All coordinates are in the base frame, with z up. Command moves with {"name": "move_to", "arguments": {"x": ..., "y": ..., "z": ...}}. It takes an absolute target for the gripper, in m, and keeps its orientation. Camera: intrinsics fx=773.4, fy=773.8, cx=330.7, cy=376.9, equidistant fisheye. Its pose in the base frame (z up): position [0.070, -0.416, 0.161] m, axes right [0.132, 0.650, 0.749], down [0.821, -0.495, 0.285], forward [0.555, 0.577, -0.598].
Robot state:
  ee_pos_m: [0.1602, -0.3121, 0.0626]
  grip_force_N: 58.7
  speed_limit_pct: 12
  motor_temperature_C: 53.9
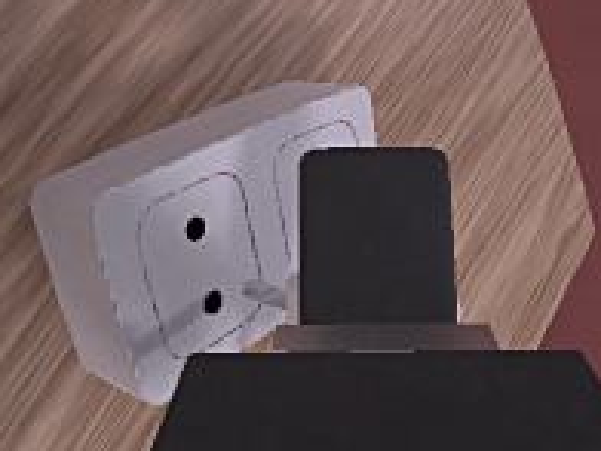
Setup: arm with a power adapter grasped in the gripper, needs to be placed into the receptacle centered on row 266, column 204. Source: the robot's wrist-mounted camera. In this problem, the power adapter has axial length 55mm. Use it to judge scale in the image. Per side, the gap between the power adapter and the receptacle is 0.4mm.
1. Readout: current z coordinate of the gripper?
0.0626
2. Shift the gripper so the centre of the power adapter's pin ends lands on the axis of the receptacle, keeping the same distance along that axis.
{"name": "move_to", "arguments": {"x": 0.1428, "y": -0.3176, "z": 0.0626}}
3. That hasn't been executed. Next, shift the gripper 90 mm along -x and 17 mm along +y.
{"name": "move_to", "arguments": {"x": 0.0702, "y": -0.2951, "z": 0.0626}}
